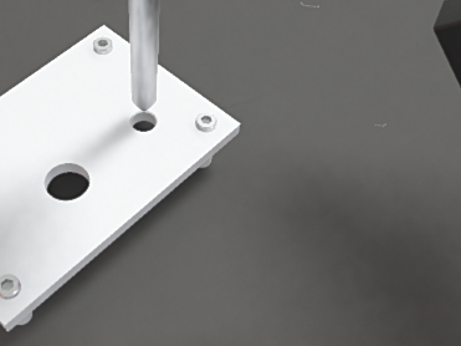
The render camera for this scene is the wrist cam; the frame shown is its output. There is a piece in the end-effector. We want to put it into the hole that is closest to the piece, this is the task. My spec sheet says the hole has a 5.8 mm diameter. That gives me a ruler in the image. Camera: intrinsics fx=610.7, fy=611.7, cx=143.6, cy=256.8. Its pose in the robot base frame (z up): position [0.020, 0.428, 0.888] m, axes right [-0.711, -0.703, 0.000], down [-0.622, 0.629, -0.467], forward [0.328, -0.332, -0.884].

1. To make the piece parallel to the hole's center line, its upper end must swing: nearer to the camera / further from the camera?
Further
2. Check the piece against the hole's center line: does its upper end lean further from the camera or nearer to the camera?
Nearer
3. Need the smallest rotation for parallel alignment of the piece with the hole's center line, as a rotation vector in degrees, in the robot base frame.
[4, 4, 0]
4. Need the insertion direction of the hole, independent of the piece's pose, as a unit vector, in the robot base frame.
[0.00, 0.00, -1.00]
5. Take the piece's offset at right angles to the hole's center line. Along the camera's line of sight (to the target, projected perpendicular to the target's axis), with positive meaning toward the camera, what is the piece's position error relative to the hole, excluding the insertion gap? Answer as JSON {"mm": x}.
{"mm": -1.8}
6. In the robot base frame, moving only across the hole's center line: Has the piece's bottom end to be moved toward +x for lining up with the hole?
No
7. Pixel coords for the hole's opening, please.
(143, 121)
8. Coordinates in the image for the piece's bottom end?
(144, 107)
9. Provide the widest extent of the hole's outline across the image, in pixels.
25 px
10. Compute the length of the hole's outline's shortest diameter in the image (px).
20 px
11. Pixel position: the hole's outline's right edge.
(156, 121)
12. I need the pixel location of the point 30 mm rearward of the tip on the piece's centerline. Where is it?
(144, 5)
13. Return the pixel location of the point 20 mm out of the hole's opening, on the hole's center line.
(143, 53)
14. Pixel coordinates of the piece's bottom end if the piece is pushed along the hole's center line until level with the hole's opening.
(144, 114)
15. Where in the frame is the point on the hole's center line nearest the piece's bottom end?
(143, 113)
